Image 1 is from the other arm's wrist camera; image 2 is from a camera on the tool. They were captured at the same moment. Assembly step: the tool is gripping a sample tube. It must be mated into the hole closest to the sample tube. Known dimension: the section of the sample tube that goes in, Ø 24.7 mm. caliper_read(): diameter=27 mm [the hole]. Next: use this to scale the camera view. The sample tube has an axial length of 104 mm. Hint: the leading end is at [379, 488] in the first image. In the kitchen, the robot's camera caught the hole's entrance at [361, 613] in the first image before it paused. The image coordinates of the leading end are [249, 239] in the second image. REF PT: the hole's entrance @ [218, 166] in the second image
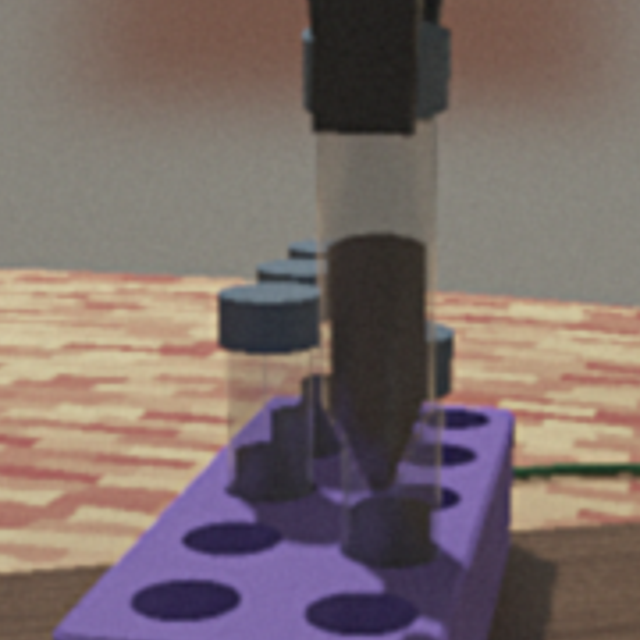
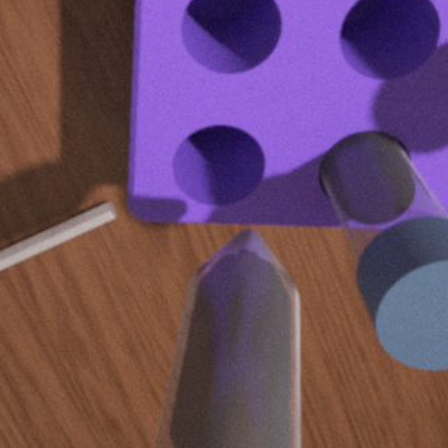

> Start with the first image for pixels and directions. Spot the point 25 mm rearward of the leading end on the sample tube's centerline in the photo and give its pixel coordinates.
[378, 389]
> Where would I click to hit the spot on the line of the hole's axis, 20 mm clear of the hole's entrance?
[361, 532]
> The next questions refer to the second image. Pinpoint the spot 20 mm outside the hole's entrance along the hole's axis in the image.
[226, 206]
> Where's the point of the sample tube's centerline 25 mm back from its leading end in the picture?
[242, 309]
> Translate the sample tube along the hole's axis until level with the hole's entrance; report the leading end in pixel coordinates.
[235, 176]
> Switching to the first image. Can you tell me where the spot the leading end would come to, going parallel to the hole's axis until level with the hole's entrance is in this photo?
[378, 606]
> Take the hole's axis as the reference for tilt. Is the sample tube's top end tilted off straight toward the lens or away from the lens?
Toward the lens, 11 degrees.
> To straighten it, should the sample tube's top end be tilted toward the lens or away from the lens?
Away from the lens, 11 degrees.
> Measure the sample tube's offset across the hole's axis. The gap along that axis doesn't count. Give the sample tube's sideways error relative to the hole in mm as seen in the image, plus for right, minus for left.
+4.0 mm
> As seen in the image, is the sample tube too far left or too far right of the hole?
Too far right
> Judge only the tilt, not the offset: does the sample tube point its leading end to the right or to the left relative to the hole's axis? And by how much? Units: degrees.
2° right
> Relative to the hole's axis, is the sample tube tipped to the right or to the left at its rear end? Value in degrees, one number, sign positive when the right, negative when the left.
-2
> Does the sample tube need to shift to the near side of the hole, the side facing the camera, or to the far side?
near
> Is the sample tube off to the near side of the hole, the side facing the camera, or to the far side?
far
